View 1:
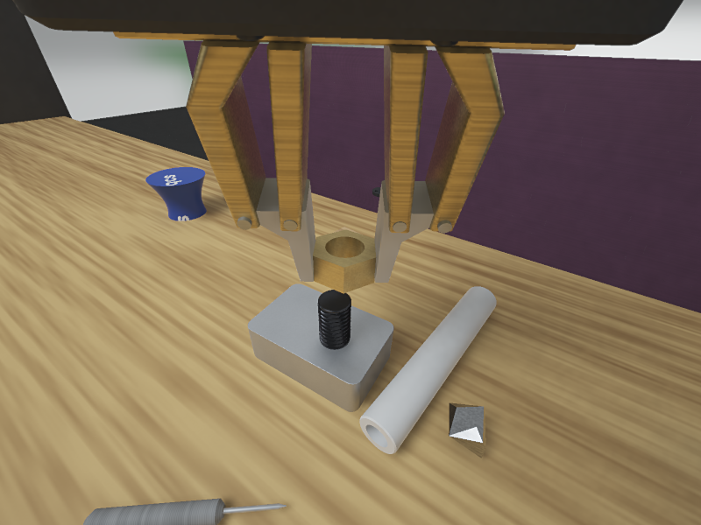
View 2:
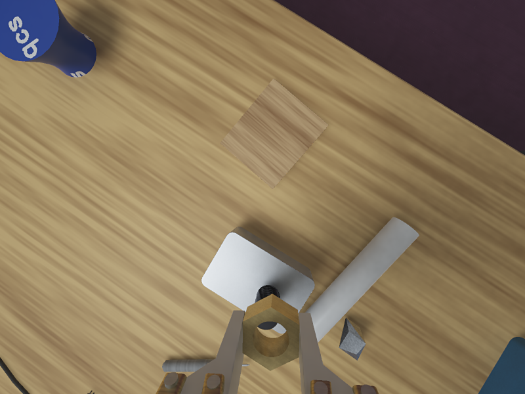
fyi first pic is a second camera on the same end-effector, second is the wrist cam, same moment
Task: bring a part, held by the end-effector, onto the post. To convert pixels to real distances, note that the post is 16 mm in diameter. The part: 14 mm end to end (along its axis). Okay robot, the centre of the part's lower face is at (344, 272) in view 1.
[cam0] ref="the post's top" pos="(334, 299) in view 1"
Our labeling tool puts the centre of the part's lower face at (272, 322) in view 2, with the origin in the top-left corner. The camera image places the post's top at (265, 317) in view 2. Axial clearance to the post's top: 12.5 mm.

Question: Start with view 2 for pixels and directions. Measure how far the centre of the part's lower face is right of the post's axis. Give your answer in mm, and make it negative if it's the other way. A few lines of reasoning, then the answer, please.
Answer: Leading end at (272, 322), post at (265, 317)
Gap along the axis ≈ 12.5 mm
Pushed straight on, it lands at (273, 309)
Its miss has a component of 6.8 px right
Scale that way ≈ 1.78 px/mm
Offset = 6.8 / 1.78 = 3.8 mm
Answer: 3.8
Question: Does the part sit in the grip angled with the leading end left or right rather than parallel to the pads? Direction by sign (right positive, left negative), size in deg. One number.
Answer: 0
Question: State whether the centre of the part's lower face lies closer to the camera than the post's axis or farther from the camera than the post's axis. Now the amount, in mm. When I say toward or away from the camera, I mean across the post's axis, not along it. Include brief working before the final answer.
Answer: View 2: leading end at (272, 322), post at (265, 317)
View 1: leading end at (344, 272), post at (334, 299)
Let g be the gap along the axis, d the offset away from view 2's camera, and s the offset to the right in view 2
s ≈ 3.8 mm
In view 2 it looks 1.6 mm out along the axis: 0.5 g + 0.87 d - 0.02 s = 1.6
In view 1 it looks 12.2 mm out along the axis: 0.74 g - 0.67 d - 0.11 s = 12.2
Solving: g = 12.4 mm, d = -5.2 mm
Answer: 5.2 mm closer
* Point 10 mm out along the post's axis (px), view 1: (334, 283)
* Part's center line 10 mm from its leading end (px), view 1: (344, 253)
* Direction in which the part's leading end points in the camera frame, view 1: [-0.02, 0.81, 0.58]
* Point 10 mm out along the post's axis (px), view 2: (263, 327)
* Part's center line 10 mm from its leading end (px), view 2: (271, 334)
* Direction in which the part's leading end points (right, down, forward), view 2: [0.09, -0.04, 1.00]
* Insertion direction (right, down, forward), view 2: [0.09, -0.04, 1.00]
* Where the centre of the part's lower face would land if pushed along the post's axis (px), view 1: (344, 293)
